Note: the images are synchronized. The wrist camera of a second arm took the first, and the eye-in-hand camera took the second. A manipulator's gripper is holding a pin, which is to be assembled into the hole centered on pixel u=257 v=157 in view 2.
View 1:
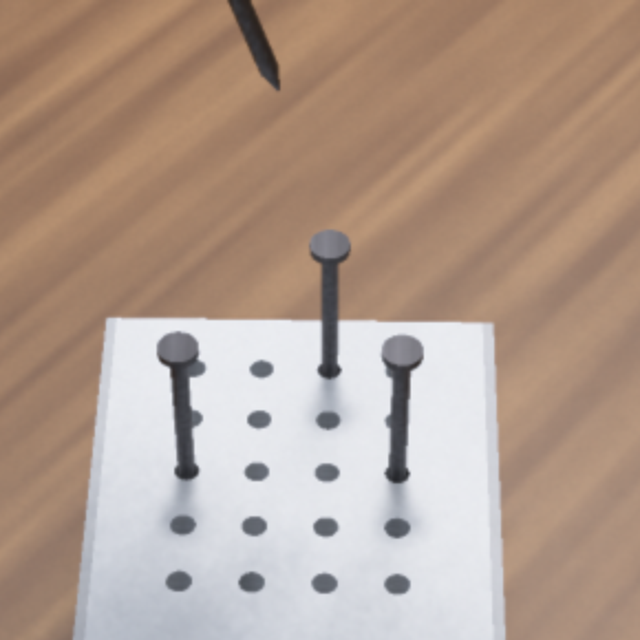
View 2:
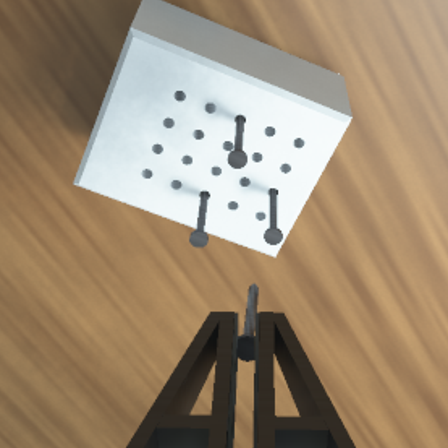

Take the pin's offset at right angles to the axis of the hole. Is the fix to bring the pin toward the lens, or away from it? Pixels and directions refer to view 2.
Toward the lens, 2.9 mm.

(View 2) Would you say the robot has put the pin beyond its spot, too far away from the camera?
Yes

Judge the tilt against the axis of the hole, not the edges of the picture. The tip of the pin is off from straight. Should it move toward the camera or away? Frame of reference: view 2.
toward

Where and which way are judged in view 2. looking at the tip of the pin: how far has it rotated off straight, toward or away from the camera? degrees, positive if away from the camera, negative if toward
+18°

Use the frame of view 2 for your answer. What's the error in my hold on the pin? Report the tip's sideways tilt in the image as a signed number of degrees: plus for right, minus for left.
2°
